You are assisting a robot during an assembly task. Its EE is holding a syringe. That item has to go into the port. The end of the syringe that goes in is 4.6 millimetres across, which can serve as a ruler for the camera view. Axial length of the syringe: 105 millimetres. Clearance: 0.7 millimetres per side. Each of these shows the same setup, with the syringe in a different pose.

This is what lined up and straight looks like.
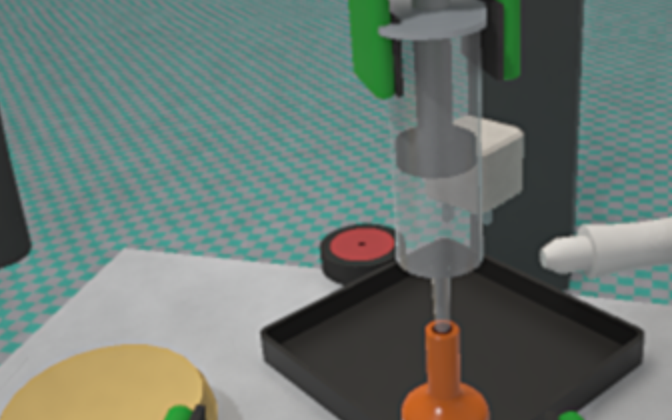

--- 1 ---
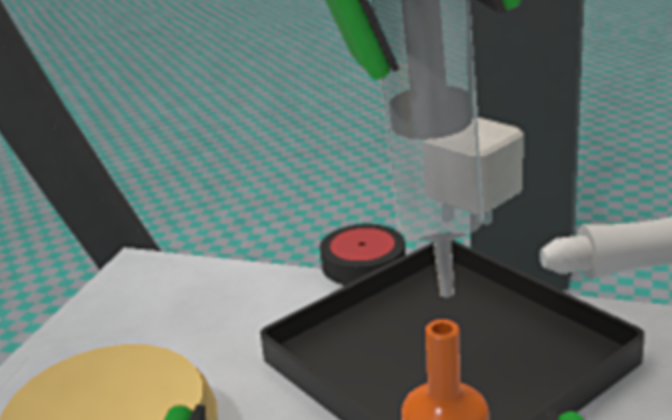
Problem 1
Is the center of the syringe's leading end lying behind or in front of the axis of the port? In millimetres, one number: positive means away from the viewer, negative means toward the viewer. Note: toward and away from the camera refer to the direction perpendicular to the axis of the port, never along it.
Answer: +2.2
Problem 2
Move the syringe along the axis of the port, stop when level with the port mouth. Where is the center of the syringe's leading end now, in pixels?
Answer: (447, 323)
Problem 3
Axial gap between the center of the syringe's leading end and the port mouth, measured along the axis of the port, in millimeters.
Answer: 10.0 mm

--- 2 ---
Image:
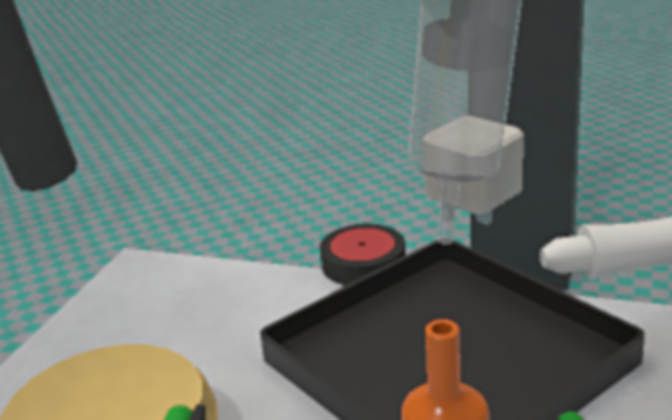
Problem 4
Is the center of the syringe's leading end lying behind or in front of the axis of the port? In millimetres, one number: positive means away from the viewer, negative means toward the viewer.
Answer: -0.9
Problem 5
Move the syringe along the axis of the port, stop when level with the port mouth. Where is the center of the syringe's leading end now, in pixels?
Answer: (448, 330)
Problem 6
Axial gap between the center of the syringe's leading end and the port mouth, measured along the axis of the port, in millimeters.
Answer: 28.3 mm

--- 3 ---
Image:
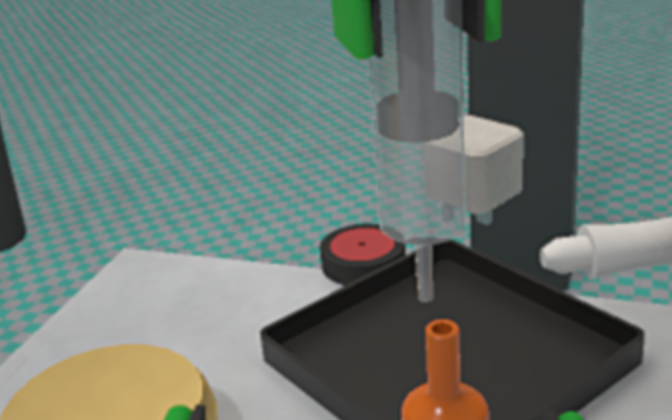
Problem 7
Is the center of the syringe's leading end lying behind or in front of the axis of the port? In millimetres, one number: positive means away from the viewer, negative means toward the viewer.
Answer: +1.2
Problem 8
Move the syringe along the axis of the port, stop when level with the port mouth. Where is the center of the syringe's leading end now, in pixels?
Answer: (427, 326)
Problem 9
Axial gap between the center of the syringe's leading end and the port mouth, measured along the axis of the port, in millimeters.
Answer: 9.2 mm

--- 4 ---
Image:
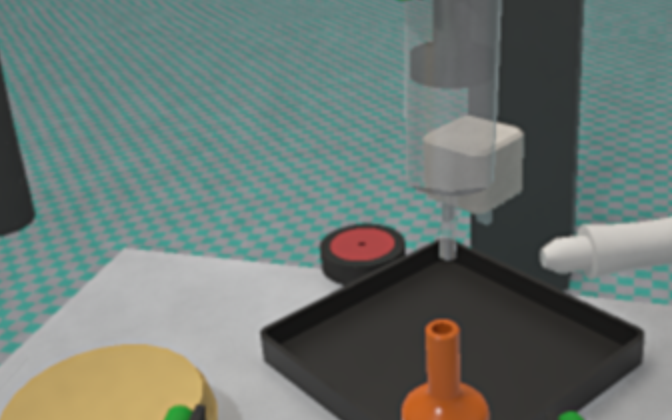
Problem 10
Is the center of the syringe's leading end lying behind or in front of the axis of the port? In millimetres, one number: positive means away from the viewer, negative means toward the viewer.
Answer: +2.8
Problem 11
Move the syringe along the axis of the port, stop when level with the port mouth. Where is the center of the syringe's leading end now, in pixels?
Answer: (450, 322)
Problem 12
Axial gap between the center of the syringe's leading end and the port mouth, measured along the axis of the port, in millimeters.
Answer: 21.3 mm
